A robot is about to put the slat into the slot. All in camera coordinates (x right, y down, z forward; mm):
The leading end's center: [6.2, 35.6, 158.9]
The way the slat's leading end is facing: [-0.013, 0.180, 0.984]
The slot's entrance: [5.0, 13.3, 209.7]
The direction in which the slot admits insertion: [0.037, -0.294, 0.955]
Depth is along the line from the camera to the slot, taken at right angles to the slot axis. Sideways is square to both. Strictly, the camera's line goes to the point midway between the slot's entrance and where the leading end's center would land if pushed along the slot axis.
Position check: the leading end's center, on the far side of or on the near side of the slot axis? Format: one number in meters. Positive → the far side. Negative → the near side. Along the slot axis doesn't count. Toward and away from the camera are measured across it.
0.0064
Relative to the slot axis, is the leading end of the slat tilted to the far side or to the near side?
Far side
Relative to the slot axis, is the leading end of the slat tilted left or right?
Left
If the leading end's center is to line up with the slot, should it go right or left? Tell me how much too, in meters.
Left, 0.0033 m
